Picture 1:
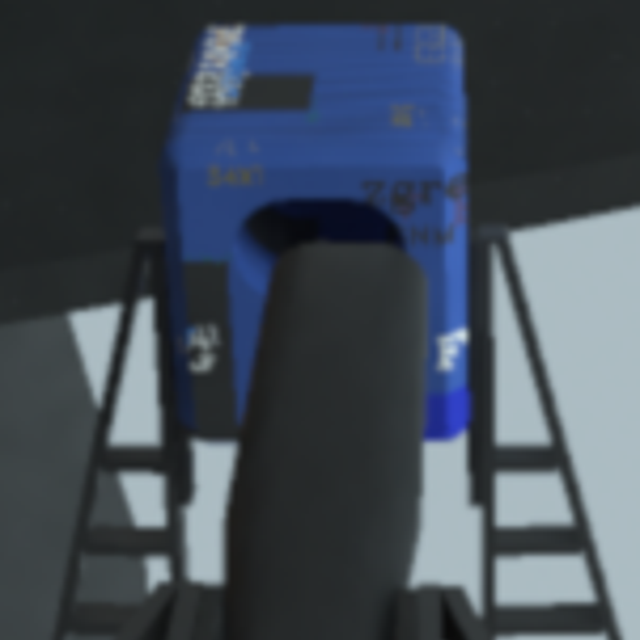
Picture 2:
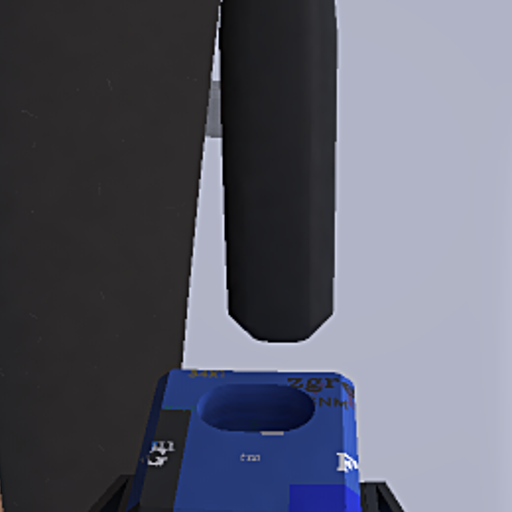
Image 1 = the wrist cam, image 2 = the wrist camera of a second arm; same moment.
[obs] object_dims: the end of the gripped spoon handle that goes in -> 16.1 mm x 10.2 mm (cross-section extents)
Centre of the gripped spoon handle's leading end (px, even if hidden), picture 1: [350, 271]
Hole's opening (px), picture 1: [319, 250]
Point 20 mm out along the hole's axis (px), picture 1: [309, 341]
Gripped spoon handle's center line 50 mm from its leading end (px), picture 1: [319, 547]
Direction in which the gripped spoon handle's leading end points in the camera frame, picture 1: [0.00, -0.30, 0.96]
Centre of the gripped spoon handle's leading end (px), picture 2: [280, 332]
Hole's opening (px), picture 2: [256, 407]
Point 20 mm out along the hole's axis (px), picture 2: [253, 297]
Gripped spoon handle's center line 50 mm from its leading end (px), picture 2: [277, 7]
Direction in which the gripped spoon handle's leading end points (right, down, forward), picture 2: [-0.01, 0.93, 0.37]
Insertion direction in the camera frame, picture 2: [-0.02, 0.92, 0.39]
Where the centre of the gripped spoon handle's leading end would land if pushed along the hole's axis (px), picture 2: [281, 394]
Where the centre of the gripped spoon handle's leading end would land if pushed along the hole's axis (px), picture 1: [354, 220]
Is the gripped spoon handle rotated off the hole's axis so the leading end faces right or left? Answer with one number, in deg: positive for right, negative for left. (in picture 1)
1
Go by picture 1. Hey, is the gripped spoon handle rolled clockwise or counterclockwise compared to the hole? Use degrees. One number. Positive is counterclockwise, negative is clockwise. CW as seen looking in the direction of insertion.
-1
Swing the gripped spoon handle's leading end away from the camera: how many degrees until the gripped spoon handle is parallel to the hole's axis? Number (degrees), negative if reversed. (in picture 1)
-1
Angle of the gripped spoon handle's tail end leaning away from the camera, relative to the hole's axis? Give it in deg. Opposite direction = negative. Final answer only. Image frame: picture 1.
-1
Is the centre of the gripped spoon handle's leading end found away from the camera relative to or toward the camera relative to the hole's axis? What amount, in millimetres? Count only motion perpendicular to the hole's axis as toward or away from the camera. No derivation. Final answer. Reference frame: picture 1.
Toward, 4.1 mm
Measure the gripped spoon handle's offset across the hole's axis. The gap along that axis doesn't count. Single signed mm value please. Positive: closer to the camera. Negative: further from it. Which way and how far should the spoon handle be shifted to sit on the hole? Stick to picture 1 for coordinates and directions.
-4.1
